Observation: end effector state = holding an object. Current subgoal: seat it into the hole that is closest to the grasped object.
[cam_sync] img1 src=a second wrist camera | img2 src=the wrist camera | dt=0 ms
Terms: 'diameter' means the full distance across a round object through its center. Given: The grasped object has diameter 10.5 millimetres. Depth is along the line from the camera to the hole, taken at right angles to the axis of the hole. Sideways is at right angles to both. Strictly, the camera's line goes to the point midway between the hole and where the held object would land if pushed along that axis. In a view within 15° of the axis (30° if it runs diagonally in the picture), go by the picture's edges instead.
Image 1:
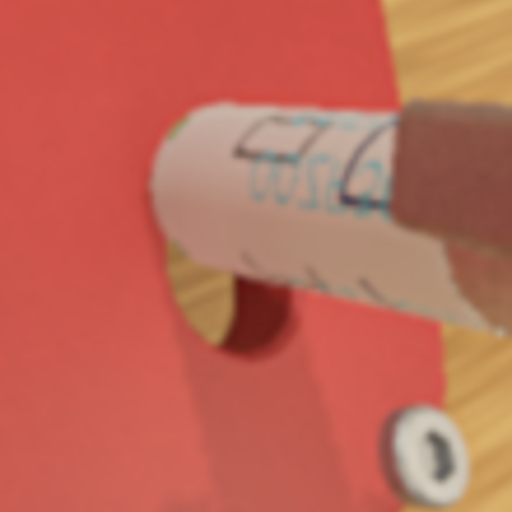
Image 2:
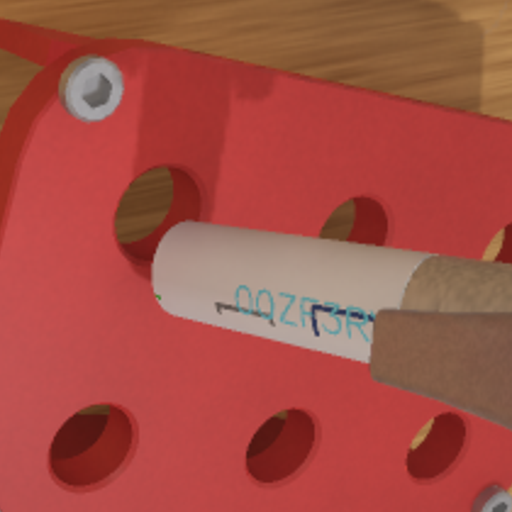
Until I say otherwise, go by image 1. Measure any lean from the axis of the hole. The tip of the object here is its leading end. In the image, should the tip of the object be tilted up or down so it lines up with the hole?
down

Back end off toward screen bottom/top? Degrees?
Toward screen bottom, 12°

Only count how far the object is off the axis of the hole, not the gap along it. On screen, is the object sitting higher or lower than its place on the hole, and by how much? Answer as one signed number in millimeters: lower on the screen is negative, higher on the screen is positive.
+5.3 mm

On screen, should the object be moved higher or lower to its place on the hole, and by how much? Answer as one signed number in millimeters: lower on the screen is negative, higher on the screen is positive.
-5.3 mm

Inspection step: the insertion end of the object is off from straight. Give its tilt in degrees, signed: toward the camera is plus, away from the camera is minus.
-15°

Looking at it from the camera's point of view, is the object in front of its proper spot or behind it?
front

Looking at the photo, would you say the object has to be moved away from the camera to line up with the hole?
Yes
